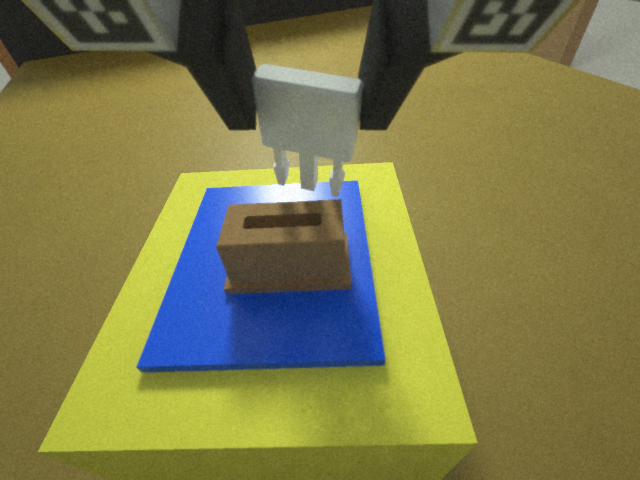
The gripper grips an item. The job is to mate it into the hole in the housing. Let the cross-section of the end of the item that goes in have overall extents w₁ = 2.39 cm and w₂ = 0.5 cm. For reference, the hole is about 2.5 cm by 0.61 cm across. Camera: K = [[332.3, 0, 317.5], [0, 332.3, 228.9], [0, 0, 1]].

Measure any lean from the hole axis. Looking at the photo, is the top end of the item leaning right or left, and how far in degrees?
Right, 2°

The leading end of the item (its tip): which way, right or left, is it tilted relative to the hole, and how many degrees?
Left, 2°

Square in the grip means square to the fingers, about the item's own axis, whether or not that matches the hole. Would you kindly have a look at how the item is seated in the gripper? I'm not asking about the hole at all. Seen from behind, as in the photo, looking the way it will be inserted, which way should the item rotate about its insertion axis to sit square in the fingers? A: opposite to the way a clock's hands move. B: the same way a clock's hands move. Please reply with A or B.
A

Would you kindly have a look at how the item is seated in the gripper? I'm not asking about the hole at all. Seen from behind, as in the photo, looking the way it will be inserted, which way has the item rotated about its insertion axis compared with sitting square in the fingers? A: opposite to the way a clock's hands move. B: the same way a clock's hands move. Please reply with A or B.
B

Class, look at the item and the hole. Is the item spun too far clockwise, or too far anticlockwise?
clockwise

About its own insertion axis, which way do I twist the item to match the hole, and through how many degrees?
Counterclockwise, through 15 degrees.

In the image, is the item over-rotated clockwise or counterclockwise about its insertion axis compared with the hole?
clockwise

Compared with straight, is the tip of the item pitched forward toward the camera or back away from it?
The tip is pitched back away from the camera.

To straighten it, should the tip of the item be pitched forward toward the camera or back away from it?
The tip should be pitched forward toward the camera.

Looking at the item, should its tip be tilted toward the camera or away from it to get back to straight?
toward

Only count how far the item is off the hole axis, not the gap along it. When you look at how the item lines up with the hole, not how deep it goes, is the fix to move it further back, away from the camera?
No

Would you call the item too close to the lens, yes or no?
No

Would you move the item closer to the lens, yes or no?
Yes

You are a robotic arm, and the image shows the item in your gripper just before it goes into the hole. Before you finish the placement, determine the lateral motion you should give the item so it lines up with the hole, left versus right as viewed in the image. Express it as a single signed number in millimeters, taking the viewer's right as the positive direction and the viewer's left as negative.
-10.5 mm

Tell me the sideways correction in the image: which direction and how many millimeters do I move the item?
Left, 10.5 mm

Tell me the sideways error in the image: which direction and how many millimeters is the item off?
Right, 10.5 mm
